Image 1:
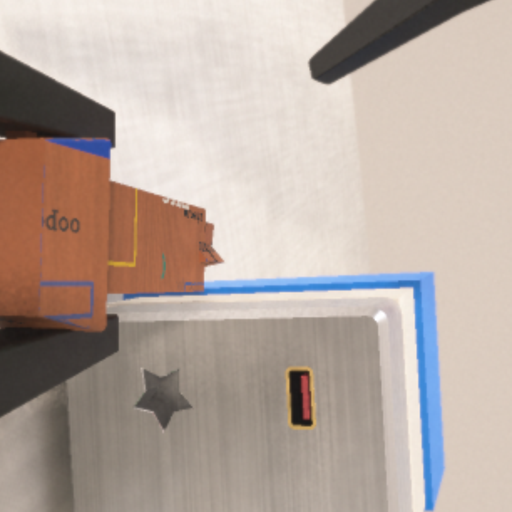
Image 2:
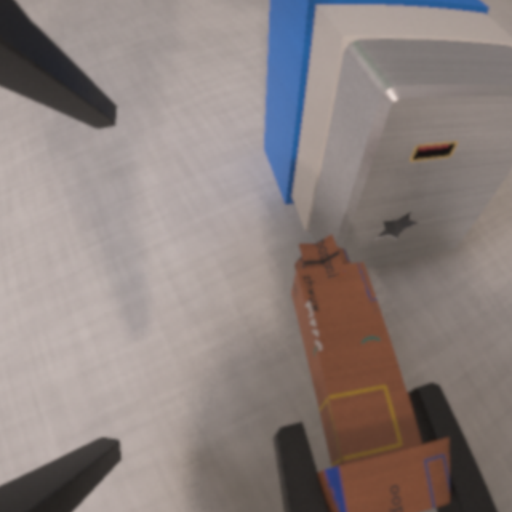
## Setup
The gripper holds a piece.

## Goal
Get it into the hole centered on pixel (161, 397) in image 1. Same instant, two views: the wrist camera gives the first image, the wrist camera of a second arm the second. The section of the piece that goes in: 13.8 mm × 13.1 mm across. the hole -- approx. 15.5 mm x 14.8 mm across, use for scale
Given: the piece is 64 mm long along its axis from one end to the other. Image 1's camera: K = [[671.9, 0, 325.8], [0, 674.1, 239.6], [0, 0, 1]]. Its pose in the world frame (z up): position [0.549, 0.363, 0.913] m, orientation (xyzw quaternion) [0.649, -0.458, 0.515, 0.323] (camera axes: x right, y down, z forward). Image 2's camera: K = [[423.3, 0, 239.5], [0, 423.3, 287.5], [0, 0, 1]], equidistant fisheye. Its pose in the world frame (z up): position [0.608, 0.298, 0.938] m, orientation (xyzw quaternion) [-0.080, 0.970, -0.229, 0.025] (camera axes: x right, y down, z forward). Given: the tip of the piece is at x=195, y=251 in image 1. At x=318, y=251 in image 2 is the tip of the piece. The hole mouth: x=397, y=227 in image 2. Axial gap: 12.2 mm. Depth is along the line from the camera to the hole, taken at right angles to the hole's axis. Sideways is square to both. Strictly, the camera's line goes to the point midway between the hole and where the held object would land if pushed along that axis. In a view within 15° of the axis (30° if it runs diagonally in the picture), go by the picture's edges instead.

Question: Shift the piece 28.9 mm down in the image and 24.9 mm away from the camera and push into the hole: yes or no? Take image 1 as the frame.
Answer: No. Swing the piece's tail end 3 degrees down in the image and 6 degrees away from the camera, pivoting on its tip. Turn it 3 degrees counterclockwise, as seen from its tail end. Then make that move, and push it straight in.

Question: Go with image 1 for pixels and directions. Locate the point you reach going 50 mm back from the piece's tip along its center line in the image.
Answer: x=62, y=235

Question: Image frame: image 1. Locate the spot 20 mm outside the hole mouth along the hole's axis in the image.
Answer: x=114, y=420

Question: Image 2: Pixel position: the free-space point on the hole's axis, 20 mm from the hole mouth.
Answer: x=422, y=281

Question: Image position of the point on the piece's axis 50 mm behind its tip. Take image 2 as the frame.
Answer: x=374, y=451

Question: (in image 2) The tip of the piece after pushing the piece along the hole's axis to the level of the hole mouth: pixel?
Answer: x=303, y=212

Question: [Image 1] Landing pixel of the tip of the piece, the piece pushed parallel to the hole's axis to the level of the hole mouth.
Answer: x=219, y=250

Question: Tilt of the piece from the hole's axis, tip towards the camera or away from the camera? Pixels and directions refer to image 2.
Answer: Away
